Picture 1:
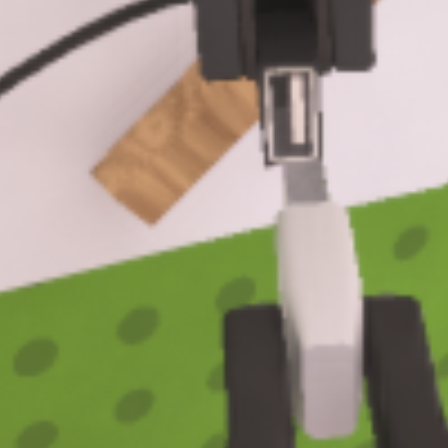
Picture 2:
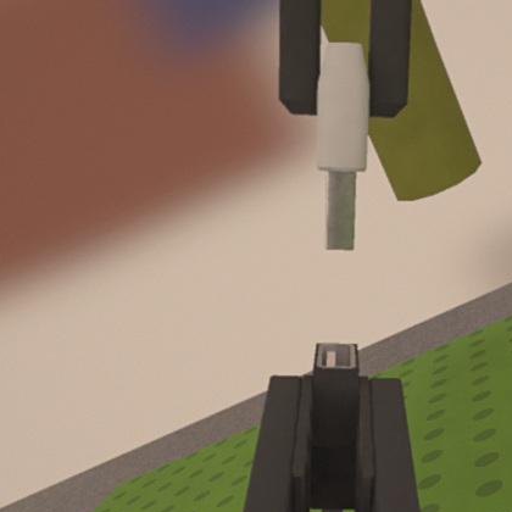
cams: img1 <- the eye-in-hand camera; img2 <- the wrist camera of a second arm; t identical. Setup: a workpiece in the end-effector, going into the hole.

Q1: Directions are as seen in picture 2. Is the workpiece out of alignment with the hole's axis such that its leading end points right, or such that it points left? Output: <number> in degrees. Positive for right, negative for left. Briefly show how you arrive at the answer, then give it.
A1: Leading end at (339, 244)
30 mm back along its center line: (344, 49)
If it were straight, that would be at (345, 49)
The difference has a component of 0.3 px left
At about 6.55 px/mm, that's 0.3 / 6.55 = 0.0 mm
Its rear end leans asin(0.0 / 30) = 0° that way
So: 0
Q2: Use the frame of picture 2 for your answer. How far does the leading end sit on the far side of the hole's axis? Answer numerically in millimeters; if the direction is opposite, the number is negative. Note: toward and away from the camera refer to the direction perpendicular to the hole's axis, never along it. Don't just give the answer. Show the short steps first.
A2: Picture 2: leading end at (339, 244), hole at (336, 355)
Picture 1: leading end at (303, 203), hole at (291, 115)
Let g be the gap along the axis, d the offset away from picture 2's camera, and s the offset to the right in picture 2
s ≈ 0.0 mm
In picture 2 it looks 17.8 mm out along the axis: 0.96 g + 0.29 d = 17.8
In picture 1 it looks 9.9 mm out along the axis: 0.54 g + 0.84 d - 0.06 s = 9.9
Solving: g = 18.6 mm, d = -0.2 mm
So: -0.2
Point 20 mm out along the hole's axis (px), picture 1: (305, 212)
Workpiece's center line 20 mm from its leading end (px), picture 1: (320, 321)
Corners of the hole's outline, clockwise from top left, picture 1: (269, 73), (309, 70), (312, 155), (274, 158)
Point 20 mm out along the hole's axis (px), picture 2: (339, 235)
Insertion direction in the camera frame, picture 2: [-0.03, 0.98, 0.20]
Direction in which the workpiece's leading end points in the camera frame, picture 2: [-0.03, 0.98, 0.20]
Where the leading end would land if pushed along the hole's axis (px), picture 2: (336, 355)
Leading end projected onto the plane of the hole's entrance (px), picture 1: (291, 114)
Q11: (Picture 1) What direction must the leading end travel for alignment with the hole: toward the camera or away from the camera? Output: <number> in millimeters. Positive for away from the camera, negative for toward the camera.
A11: 0.1
